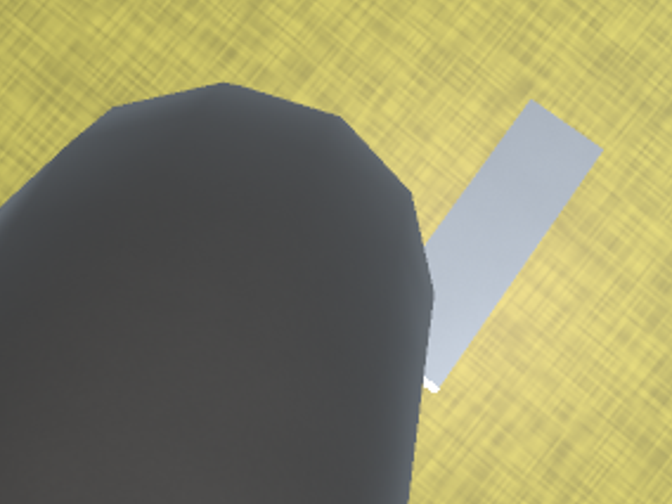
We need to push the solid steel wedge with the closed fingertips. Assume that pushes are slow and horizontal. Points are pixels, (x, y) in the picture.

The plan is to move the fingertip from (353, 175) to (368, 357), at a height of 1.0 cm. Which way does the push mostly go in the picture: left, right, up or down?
down

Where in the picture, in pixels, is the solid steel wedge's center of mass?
(459, 276)

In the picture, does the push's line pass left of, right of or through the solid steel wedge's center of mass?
Left of it

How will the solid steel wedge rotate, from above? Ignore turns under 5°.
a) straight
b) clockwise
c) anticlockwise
c
